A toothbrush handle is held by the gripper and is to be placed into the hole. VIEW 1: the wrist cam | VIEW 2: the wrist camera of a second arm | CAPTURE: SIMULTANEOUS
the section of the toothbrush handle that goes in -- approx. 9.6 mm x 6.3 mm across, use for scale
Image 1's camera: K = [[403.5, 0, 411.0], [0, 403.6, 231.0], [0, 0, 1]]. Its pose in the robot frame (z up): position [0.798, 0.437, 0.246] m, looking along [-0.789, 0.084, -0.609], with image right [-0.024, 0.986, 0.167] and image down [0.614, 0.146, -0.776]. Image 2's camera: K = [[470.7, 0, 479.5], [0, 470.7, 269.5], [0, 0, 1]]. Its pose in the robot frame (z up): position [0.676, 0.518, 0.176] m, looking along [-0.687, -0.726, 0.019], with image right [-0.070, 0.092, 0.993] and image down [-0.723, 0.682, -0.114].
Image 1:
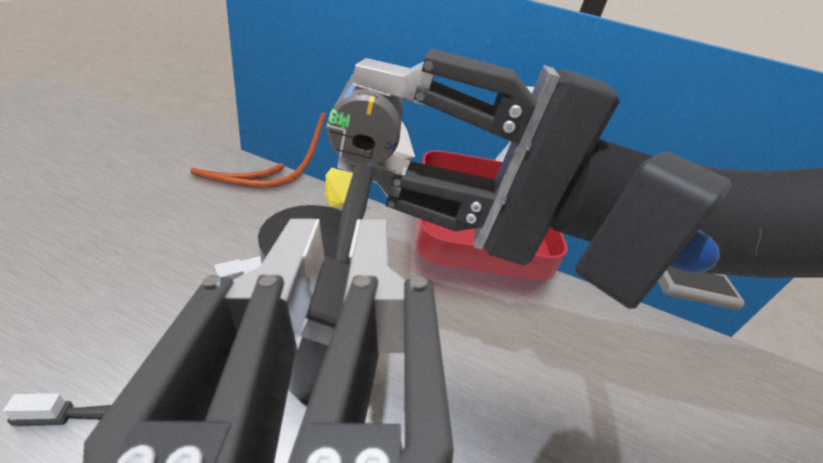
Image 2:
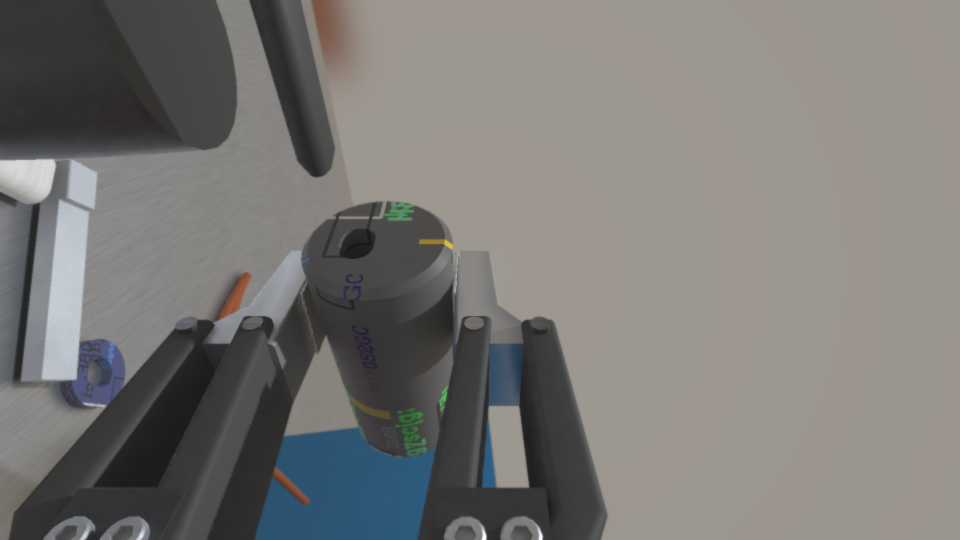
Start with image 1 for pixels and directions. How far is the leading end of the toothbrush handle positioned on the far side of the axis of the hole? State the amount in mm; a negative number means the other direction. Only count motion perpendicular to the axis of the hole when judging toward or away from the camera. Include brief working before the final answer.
Image 1: leading end at [364, 168], hole at [363, 143]
Image 2: leading end at [320, 170], hole at [357, 243]
Let g be the gap along the axis, d the offset away from image 1's camera, and s the offset to the right in image 1
s ≈ 3.7 mm
In image 1 it looks 11.6 mm out along the axis: 0.39 g + 0.92 d - 0.02 s = 11.6
In image 2 it looks 16.9 mm out along the axis: 0.78 g + 0.23 d - 0.58 s = 16.9
Solving: g = 23.6 mm, d = 2.7 mm
=> 2.7
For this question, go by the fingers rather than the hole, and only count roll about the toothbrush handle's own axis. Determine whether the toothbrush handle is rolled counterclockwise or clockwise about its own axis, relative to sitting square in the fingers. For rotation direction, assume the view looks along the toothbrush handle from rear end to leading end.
clockwise
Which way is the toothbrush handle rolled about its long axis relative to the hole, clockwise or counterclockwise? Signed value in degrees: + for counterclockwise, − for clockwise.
-12
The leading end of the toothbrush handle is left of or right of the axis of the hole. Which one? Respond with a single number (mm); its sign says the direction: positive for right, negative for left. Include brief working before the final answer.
Leading end at [364, 168], hole at [363, 143]
Gap along the axis ≈ 23.5 mm
Pushed straight in, it lands at [369, 149]
Its miss has a component of 7.1 px right
Scale that way ≈ 1.9 px/mm
Offset = 7.1 / 1.9 = 3.7 mm
=> 3.7
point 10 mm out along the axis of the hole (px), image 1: [361, 150]
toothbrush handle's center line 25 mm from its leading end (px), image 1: [358, 193]
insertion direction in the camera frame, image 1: [0.01, -0.56, 0.83]
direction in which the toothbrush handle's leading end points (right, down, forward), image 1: [0.01, -0.56, 0.83]
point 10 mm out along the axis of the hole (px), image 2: [349, 211]
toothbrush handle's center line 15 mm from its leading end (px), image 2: [302, 102]
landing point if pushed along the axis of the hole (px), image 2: [342, 252]
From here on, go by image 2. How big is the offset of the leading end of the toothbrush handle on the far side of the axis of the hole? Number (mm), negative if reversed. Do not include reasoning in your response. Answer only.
-2.4
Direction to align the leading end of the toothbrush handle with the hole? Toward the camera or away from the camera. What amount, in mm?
2.4 mm away
